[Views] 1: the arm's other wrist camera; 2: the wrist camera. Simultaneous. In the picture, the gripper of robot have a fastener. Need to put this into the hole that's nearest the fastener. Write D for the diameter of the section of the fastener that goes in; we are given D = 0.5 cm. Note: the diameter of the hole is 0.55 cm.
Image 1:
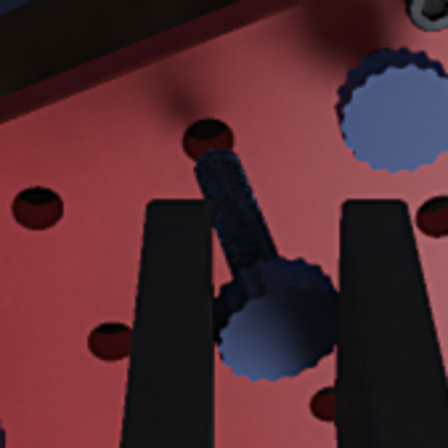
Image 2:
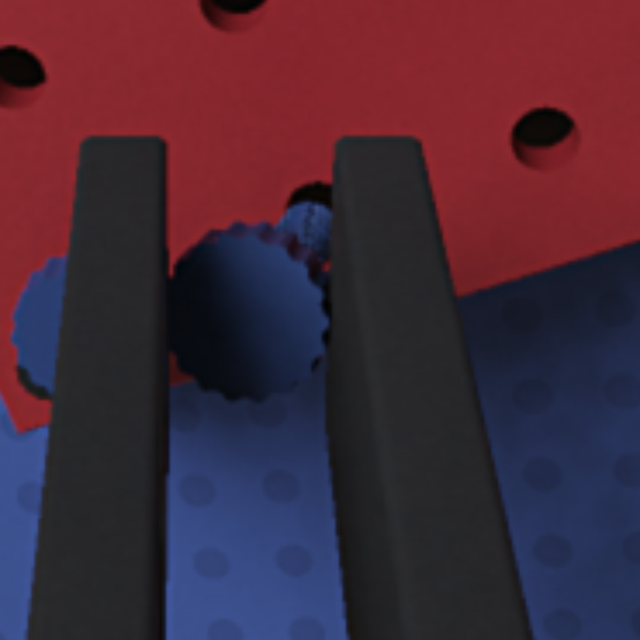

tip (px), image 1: (216, 165)
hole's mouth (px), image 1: (208, 141)
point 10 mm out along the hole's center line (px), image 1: (217, 192)
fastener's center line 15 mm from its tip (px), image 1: (255, 265)
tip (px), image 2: (310, 231)
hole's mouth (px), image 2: (318, 212)
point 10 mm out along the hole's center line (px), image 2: (313, 264)
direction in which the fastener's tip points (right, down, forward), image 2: [0.25, -0.17, 0.95]
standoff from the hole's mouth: 4.4 mm
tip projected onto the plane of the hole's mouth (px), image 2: (313, 209)
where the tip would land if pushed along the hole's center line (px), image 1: (212, 143)

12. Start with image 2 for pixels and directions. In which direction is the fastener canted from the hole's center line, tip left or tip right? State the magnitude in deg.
10° right

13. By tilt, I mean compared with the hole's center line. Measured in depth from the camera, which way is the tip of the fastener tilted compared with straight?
Away from the camera

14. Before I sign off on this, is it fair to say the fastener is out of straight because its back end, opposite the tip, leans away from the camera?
No

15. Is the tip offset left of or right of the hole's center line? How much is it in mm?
0.5 mm left

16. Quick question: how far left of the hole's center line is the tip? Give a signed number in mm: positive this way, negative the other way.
0.5

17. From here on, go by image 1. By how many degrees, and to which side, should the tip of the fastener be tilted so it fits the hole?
8° to the right
